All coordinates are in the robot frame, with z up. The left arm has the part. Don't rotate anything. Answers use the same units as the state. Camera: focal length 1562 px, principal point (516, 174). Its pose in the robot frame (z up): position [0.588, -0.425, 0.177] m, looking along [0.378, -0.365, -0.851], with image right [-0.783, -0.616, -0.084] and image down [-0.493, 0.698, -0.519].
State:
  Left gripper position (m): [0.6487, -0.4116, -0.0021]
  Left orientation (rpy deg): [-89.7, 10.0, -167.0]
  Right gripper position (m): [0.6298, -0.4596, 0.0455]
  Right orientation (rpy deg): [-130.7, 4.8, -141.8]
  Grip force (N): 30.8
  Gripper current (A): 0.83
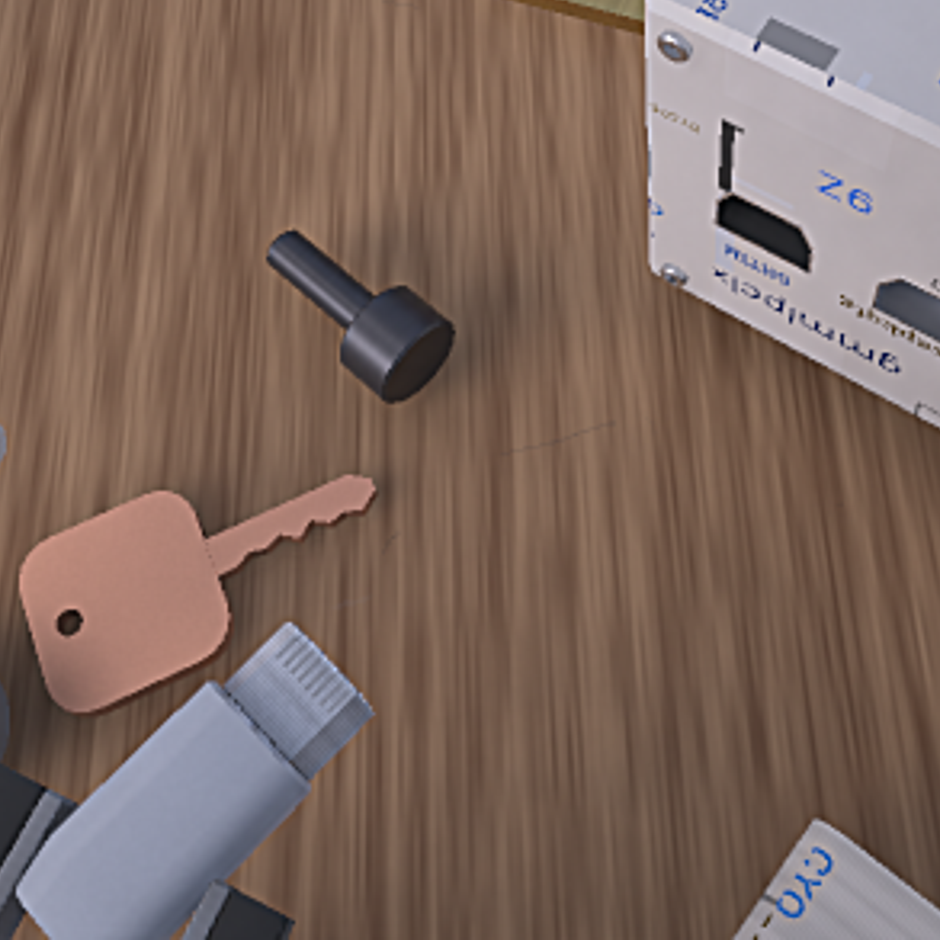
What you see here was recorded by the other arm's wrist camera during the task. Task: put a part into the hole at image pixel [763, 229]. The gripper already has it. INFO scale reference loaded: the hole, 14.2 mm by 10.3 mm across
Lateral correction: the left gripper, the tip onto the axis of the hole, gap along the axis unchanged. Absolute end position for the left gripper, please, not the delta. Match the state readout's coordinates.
[0.6367, -0.4125, -0.0091]

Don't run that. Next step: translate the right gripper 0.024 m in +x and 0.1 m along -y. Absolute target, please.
[0.6538, -0.5596, 0.0455]
